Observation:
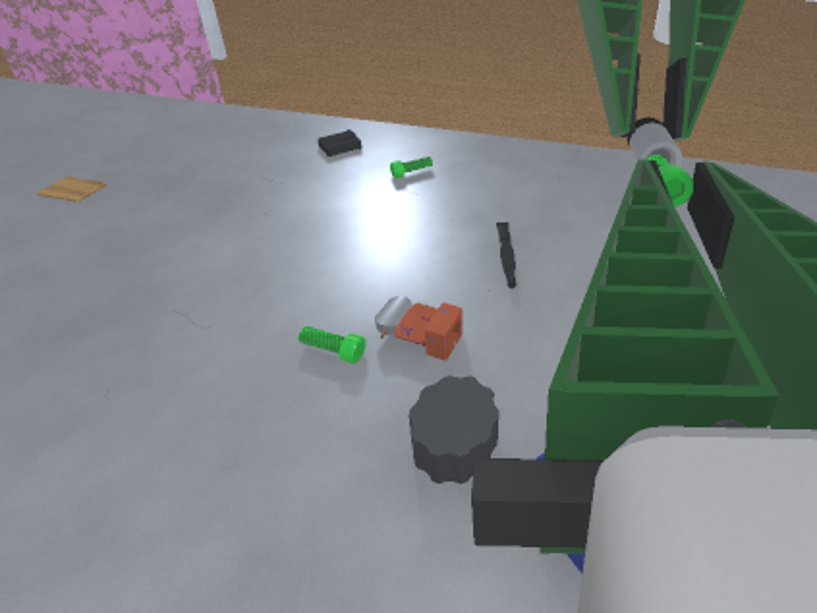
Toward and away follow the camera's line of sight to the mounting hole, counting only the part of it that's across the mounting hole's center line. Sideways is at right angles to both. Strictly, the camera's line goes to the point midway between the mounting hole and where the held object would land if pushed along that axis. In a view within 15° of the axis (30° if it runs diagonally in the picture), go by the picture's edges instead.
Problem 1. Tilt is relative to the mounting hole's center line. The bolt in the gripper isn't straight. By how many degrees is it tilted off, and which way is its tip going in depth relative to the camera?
13.6°, tip away from the camera
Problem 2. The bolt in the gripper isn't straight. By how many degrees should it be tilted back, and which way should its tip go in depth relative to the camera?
13.6°, tip toward the camera
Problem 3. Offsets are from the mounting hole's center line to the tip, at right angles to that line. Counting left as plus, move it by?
-2 mm
